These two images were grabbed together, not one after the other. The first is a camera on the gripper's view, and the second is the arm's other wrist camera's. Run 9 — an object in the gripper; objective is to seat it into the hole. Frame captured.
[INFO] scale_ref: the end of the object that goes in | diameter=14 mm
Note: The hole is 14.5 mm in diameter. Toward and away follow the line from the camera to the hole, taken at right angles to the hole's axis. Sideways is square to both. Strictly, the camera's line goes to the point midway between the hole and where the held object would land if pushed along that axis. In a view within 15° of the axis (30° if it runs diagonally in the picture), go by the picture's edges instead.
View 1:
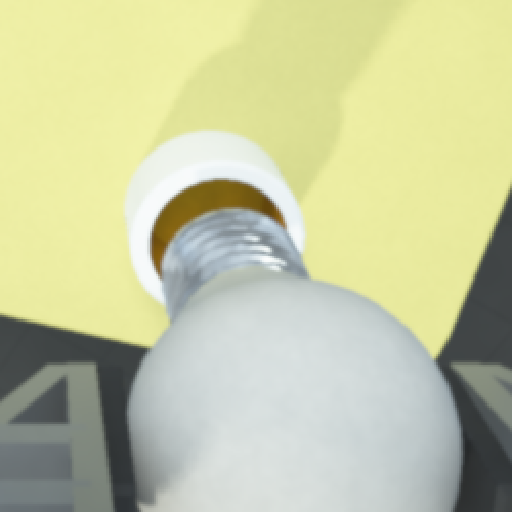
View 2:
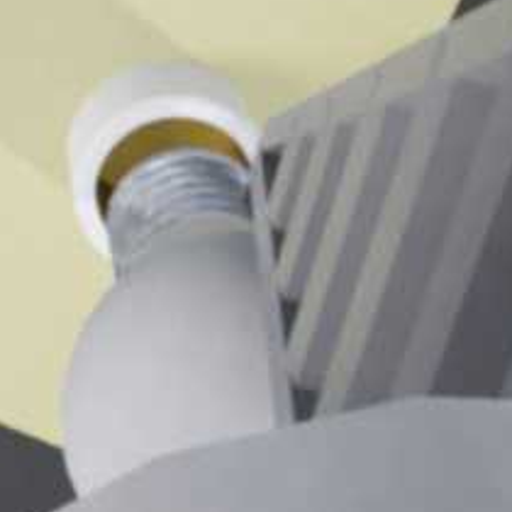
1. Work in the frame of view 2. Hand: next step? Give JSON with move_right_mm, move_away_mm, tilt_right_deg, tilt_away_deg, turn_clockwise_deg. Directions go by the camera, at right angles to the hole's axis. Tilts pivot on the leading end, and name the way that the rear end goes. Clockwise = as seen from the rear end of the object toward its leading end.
{"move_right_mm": -0.1, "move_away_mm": 0.2, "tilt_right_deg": 0, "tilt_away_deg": 0, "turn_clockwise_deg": 0}
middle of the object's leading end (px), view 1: [229, 270]
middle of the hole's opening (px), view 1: [218, 243]
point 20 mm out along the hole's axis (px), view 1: [250, 337]
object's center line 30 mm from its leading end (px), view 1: [290, 445]
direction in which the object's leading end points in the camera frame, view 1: [0.00, -0.34, 0.94]
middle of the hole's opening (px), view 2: [174, 190]
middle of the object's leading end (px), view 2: [185, 219]
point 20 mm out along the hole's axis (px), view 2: [209, 300]
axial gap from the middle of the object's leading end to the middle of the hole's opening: 6 mm
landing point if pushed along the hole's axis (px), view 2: [175, 188]
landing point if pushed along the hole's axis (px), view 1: [220, 244]
